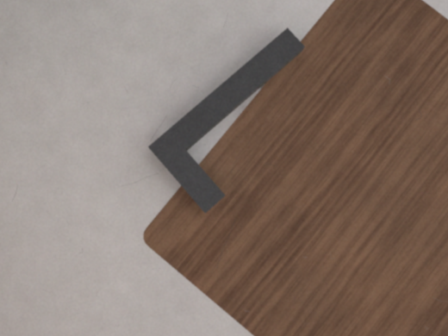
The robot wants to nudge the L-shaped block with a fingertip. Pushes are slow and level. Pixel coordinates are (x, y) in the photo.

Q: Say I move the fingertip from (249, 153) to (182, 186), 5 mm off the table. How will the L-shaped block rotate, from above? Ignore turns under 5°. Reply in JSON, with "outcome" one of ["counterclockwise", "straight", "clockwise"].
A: {"outcome": "clockwise"}
